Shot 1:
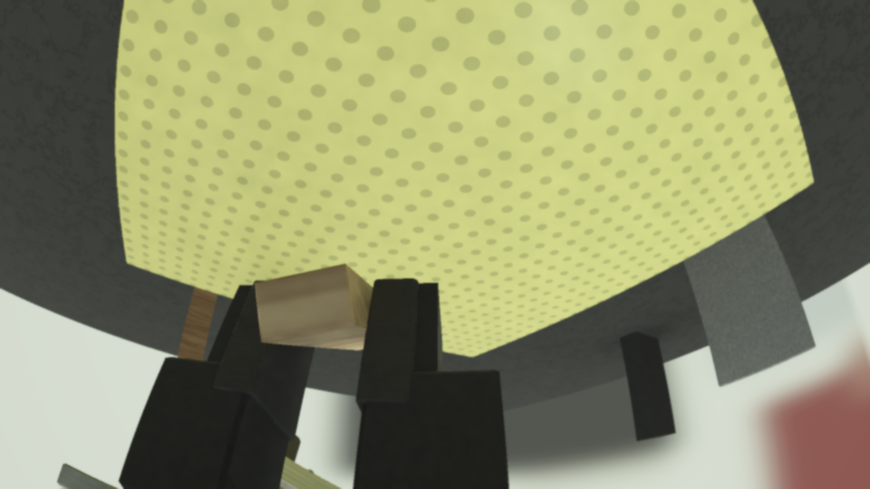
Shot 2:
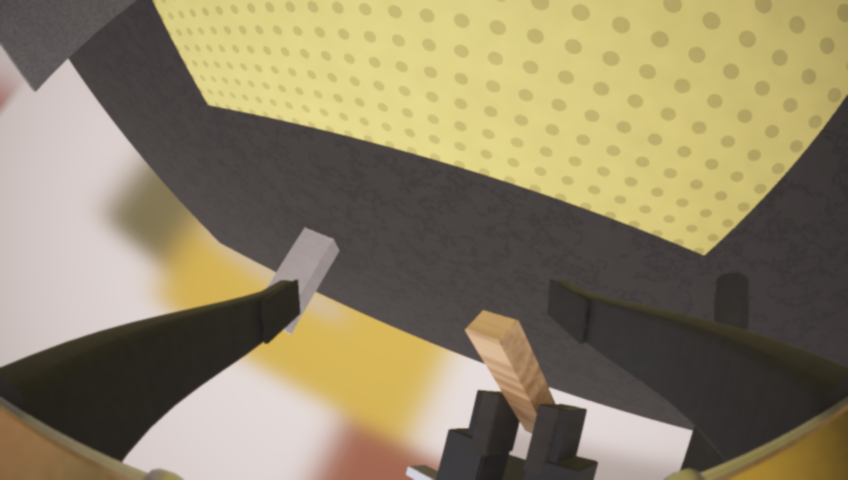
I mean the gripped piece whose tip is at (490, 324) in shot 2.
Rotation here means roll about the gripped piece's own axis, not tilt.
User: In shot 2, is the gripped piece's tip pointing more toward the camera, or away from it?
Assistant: toward
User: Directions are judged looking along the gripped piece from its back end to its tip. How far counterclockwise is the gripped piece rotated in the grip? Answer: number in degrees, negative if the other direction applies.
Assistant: 11
